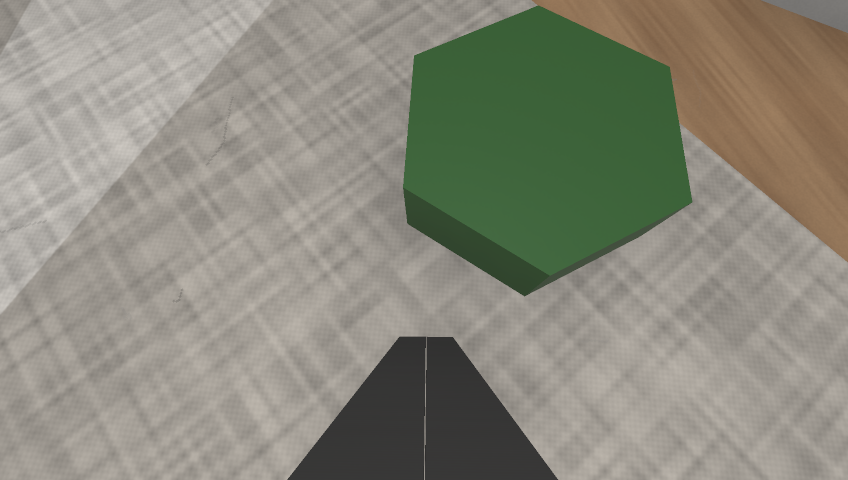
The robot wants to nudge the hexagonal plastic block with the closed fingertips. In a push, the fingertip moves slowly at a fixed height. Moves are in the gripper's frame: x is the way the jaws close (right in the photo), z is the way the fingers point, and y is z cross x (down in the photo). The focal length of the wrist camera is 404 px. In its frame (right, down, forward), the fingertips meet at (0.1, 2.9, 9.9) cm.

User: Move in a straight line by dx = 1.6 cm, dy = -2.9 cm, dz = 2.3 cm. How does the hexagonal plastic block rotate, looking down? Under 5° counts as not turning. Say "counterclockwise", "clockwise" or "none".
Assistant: none

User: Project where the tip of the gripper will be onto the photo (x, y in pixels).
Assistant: (485, 216)
